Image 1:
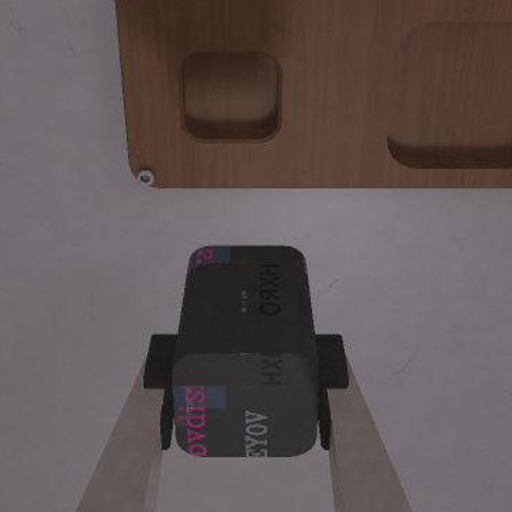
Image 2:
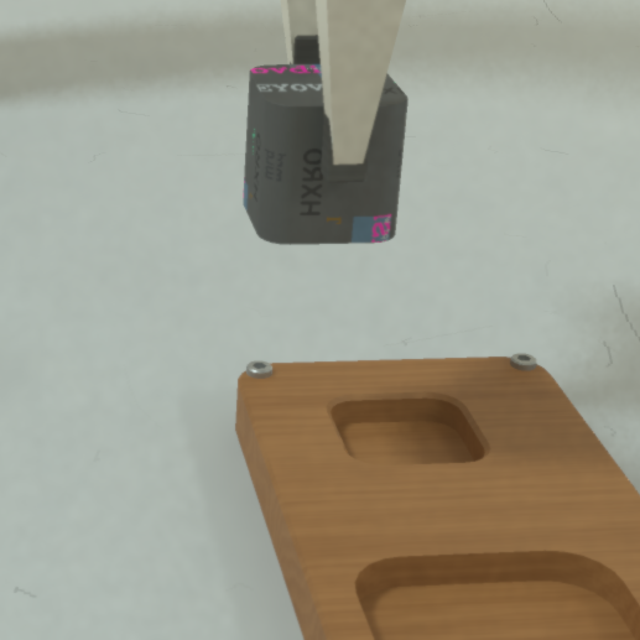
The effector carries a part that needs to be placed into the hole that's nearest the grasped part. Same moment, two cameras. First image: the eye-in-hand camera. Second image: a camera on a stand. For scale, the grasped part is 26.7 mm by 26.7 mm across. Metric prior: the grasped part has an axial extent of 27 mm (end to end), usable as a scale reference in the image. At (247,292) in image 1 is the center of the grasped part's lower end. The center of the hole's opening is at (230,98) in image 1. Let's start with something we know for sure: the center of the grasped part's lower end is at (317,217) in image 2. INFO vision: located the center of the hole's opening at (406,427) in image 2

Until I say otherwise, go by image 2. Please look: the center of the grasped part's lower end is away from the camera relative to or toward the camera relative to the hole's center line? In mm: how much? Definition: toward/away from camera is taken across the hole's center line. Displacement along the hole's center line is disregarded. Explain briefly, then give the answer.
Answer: Image 2: leading end at (317,217), hole at (406,427)
Image 1: leading end at (247,292), hole at (230,98)
Let g be the gap along the axis, d the offset away from image 2's camera, and s the offset to the right in image 2
s ≈ -21.6 mm
In image 2 it looks 38.6 mm out along the axis: 0.88 g + 0.47 d + 0.02 s = 38.6
In image 1 it looks 7.6 mm across the axis (right is positive): -0.98 d + 0.18 s = 7.6
Solving: g = 50.6 mm, d = -11.7 mm
So: toward, 11.7 mm
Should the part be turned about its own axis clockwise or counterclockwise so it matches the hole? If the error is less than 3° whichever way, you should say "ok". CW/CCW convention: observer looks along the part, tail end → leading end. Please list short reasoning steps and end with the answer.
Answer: Across its leading end, its midline runs from (249,219) to (384,216)
Matched to the hole, that would run from (249,219) to (384,216)
So it's rolled about 0°
So: ok
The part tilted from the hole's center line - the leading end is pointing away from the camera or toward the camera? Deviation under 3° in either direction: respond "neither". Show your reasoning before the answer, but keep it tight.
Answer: If it were straight, the part would be seen about 69° from end-on
It's seen about 69° from end-on
Its tail end leans 69 - 69 = 0°
So: neither
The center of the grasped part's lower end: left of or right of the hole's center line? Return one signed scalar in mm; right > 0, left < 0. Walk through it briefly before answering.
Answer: Leading end at (317,217), hole at (406,427)
Gap along the axis ≈ 50.5 mm
Pushed straight in, it lands at (300,443)
Its miss has a component of 103.8 px left
Scale that way ≈ 4.8 px/mm
Offset = 103.8 / 4.8 = 21.6 mm
So: -21.6
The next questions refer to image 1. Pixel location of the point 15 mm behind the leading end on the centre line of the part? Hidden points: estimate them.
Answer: (246,349)
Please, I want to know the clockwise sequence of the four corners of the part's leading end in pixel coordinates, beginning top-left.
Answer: (187,245), (307,245), (303,336), (191,336)
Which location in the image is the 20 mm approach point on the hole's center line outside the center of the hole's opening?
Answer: (227,132)
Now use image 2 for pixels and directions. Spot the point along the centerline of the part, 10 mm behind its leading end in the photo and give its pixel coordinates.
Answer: (320,169)
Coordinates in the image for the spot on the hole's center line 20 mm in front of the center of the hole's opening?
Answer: (415,342)
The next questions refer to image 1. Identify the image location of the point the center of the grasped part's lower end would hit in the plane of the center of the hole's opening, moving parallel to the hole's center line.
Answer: (249,167)
